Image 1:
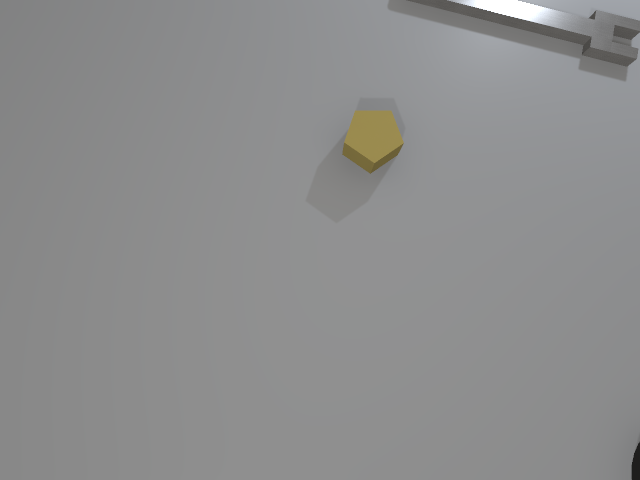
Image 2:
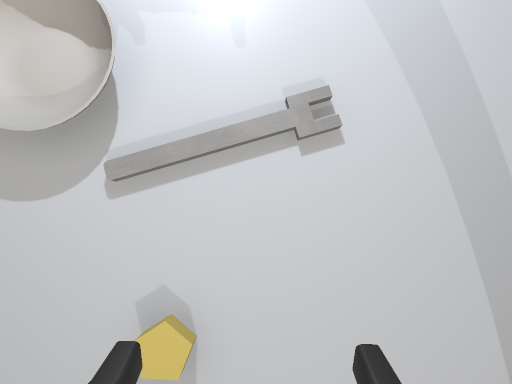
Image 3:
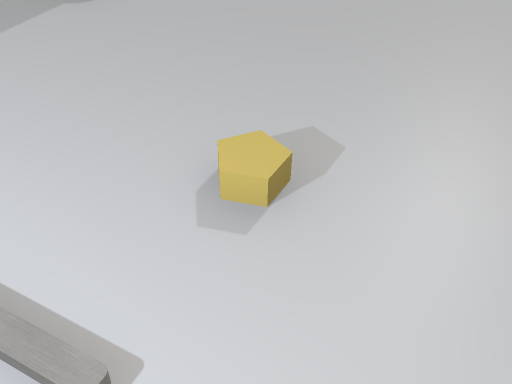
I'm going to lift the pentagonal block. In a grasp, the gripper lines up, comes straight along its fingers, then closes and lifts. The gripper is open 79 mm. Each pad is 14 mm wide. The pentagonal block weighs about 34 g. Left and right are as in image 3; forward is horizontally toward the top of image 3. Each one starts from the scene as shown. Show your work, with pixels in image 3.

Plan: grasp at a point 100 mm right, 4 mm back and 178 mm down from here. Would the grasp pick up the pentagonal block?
Open fingertips: (225, 135) and (309, 192)
Their height above the table: 9 mm
Way in: clear.
The fingers overlap it by 17 mm from their tips.
Width at the pads: 38 mm
Once gripped, the pads press on it about 20° from head-on.
Weight: about 34 g
Center of mass: (251, 168)
The pads can hold that.
Answer: Yes.

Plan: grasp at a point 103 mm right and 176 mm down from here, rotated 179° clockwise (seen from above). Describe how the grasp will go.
Open fingertips: (228, 131) and (313, 186)
Their height above the table: 11 mm
Way in: clear.
The fingers overlap it by 18 mm from their tips.
Width at the pads: 39 mm
Once gripped, the pads press on it about 20° from head-on.
Weight: about 34 g
Center of mass: (251, 168)
The pads can hold that.
Answer: It's held firmly, and lifts cleanly.

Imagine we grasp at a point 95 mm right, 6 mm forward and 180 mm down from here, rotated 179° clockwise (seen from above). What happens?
Open fingertips: (217, 130) and (300, 184)
Their height above the table: 7 mm
Way in: clear.
The fingers overlap it by 22 mm from their tips.
Width at the pads: 39 mm
Once gripped, the pads press on it about 20° from head-on.
Weight: about 34 g
Center of mass: (251, 168)
The pads can hold that.
Answer: It's held firmly, and lifts cleanly.

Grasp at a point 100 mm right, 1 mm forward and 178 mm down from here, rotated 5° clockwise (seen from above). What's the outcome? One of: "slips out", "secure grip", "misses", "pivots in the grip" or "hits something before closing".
Open fingertips: (229, 129) and (303, 190)
Their height above the table: 9 mm
Way in: clear.
The fingers overlap it by 16 mm from their tips.
Width at the pads: 36 mm
Once gripped, the pads press on it about 20° from head-on.
Weight: about 34 g
Center of mass: (251, 168)
The pads can hold that.
Answer: secure grip
